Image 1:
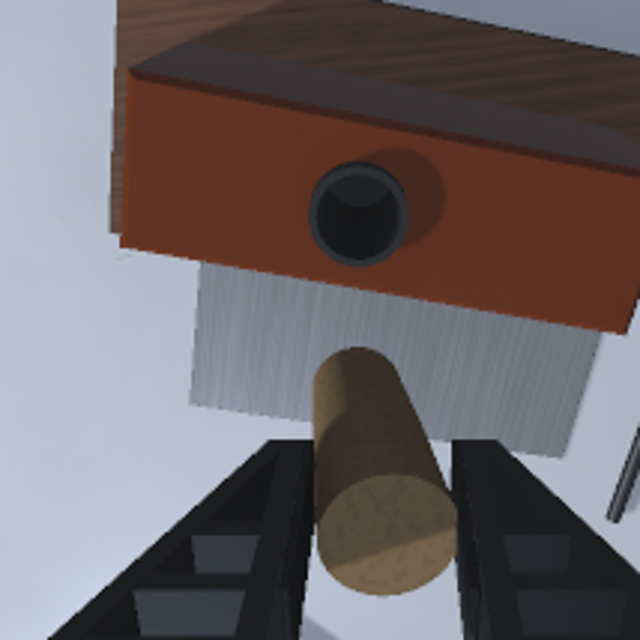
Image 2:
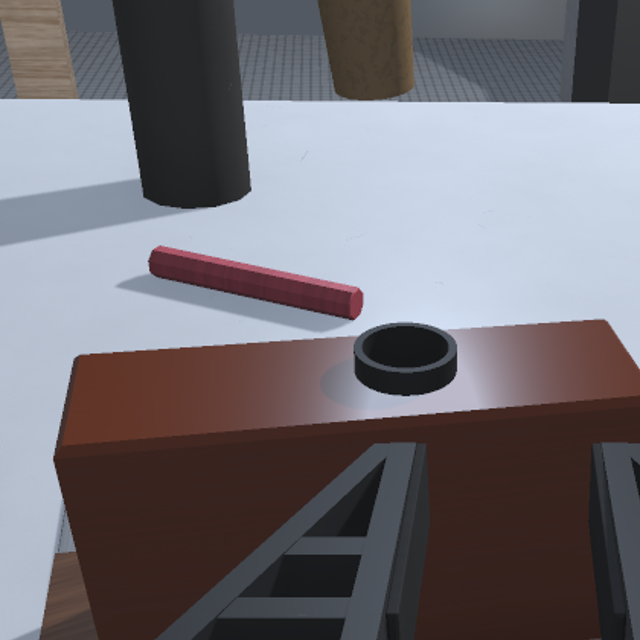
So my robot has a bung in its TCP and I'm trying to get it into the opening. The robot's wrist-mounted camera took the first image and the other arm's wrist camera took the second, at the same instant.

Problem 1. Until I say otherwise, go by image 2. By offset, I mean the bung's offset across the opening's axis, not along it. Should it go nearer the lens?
Yes
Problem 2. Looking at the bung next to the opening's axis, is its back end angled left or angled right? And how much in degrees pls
Left, 5°
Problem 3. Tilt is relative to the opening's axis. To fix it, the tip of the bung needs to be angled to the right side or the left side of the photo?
It needs to be angled to the left side.
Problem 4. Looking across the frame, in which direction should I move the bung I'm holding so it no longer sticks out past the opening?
To the right.
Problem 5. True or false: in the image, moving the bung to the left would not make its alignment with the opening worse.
False
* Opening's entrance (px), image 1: x=358, y=218
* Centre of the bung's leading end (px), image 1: x=356, y=388
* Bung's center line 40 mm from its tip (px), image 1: x=388, y=531
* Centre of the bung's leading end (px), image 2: x=374, y=86
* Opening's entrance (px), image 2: x=405, y=346
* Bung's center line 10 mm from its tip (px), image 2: x=367, y=25
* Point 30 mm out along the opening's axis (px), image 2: x=403, y=188
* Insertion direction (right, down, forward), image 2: [-0.05, 0.82, 0.57]
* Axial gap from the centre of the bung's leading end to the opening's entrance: 42 mm
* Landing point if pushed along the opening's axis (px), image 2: x=380, y=310
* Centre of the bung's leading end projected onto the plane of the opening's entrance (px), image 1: x=358, y=296
